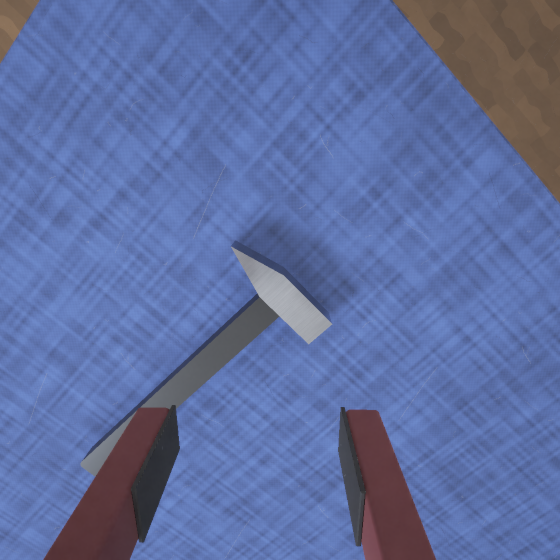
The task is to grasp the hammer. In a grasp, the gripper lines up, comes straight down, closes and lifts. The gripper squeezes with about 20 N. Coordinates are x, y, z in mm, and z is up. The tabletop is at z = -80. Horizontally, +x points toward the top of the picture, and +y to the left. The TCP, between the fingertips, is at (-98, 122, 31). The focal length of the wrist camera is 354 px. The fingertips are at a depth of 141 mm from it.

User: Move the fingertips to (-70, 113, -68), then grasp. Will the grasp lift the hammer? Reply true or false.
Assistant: true

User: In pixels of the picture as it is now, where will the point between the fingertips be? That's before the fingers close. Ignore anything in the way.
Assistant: (282, 286)

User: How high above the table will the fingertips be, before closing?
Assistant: 12 mm

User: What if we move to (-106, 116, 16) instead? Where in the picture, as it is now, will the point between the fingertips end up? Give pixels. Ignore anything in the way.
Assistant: (274, 420)

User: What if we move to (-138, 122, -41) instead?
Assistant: (268, 401)
